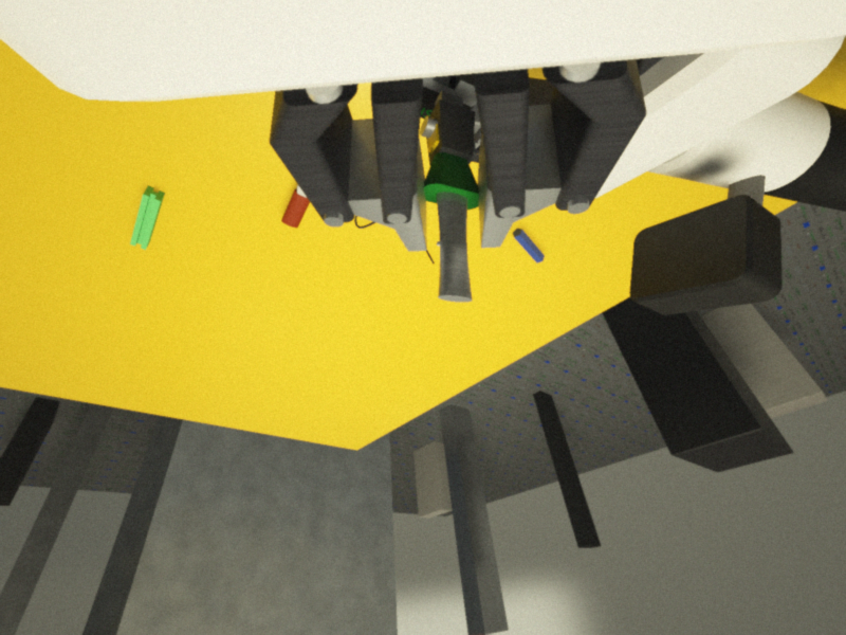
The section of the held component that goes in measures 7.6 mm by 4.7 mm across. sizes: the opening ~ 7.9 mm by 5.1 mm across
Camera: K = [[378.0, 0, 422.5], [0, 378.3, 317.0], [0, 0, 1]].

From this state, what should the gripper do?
Swing the held component's rear end 7° left and 5° farther from the camera, pivoting on its tip. Shift the held component 0.0015 m left and 0.0030 m closer to the camera. Then push it straight in.
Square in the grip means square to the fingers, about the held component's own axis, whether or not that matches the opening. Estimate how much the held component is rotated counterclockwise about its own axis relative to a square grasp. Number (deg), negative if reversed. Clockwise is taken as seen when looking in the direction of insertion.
-28
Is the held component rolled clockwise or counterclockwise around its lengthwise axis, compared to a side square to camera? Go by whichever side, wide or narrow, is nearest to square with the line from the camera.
Clockwise
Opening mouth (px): (446, 79)
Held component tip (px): (448, 99)
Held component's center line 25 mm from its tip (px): (451, 166)
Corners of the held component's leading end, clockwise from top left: (441, 89), (462, 97), (455, 108), (435, 101)
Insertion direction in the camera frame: [0.12, -0.98, 0.18]
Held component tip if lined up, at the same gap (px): (445, 91)
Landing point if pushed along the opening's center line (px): (450, 87)
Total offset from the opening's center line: 0.0033 m
